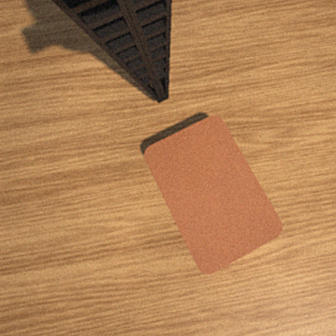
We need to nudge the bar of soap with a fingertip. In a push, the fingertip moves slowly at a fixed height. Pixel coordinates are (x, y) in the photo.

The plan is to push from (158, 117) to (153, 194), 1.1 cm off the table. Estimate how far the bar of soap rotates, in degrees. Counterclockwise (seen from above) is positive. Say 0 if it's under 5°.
27
